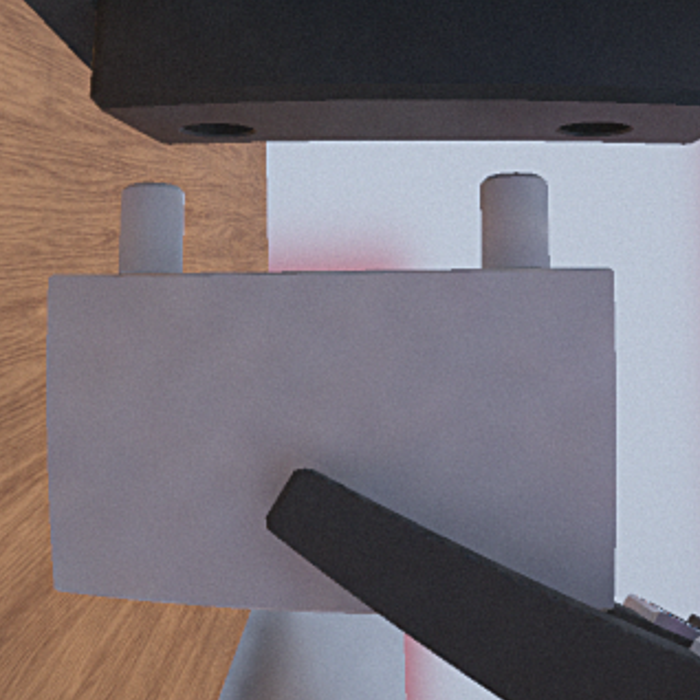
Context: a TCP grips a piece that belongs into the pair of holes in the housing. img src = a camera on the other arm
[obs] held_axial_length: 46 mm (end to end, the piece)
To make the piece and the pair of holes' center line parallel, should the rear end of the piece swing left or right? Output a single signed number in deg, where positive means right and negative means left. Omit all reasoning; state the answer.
0
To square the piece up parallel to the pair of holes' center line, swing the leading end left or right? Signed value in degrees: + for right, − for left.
0
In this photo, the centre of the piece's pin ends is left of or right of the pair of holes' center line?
left
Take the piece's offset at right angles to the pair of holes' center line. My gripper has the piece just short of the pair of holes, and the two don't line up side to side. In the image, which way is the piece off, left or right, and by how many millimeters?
Left, 8.5 mm
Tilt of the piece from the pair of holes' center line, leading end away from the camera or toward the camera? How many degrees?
away, 5°
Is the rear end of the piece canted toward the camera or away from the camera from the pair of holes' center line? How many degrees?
toward, 5°
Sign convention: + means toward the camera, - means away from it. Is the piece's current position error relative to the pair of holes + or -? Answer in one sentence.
The error is -.
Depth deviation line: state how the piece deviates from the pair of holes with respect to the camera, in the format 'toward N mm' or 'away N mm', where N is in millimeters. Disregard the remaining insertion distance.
away 3.8 mm
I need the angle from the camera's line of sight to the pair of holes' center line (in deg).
79°
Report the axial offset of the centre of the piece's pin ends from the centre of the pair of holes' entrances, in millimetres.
5.4 mm
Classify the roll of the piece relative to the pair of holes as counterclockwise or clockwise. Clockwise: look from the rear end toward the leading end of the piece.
counterclockwise
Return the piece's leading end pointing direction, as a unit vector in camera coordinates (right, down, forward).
[-0.01, -0.99, 0.11]
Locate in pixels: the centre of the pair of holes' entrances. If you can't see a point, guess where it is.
[405, 127]
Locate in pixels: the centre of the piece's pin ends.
[327, 181]
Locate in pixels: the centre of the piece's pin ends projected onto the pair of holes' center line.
[405, 177]
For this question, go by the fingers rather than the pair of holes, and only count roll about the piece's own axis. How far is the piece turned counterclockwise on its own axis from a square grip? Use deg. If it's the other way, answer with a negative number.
0
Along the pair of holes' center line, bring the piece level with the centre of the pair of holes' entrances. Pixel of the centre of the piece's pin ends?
[328, 133]
